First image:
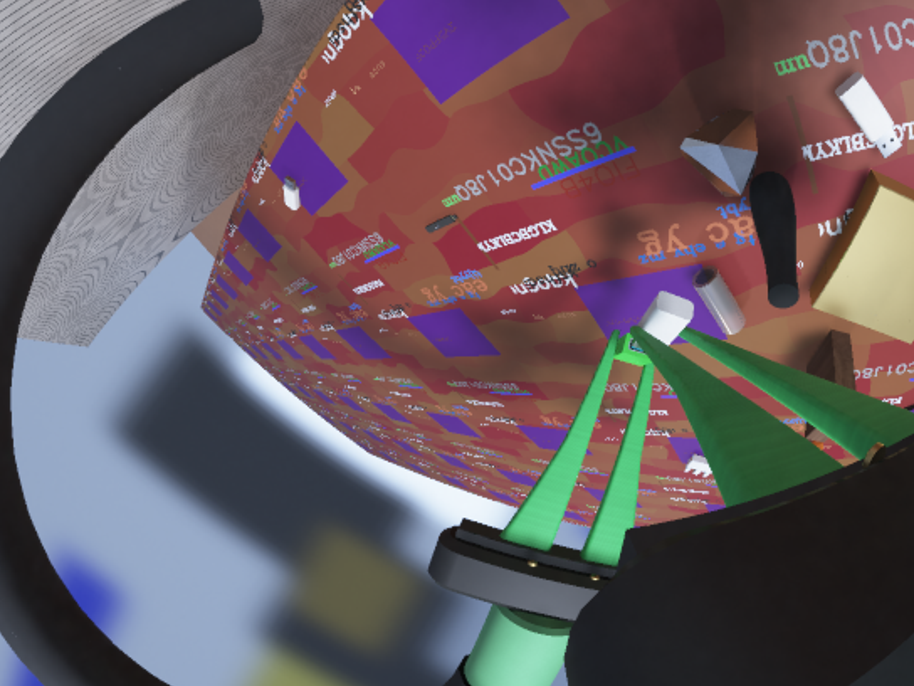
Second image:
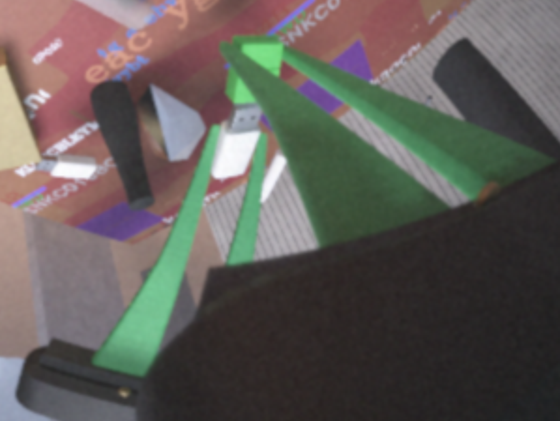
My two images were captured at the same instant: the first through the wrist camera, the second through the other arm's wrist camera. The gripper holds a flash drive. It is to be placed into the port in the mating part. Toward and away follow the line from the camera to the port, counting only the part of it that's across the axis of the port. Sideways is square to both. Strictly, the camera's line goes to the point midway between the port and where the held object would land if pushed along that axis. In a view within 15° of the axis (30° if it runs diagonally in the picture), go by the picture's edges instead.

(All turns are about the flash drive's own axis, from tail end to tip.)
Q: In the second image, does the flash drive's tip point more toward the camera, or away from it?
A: Toward

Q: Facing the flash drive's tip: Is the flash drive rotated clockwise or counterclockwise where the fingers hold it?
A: Counterclockwise

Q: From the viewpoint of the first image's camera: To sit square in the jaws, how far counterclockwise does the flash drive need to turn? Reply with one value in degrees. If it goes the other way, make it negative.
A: 24
